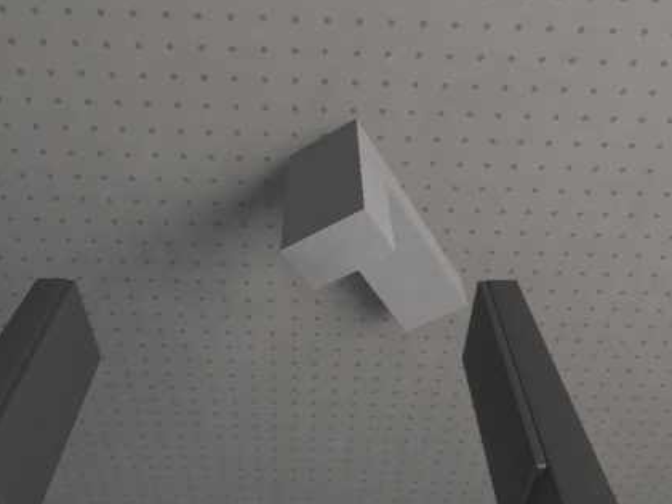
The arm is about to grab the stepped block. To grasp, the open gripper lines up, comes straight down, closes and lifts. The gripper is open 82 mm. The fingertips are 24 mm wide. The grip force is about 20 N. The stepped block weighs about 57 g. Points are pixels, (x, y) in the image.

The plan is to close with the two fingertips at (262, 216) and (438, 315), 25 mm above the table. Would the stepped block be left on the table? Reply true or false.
true
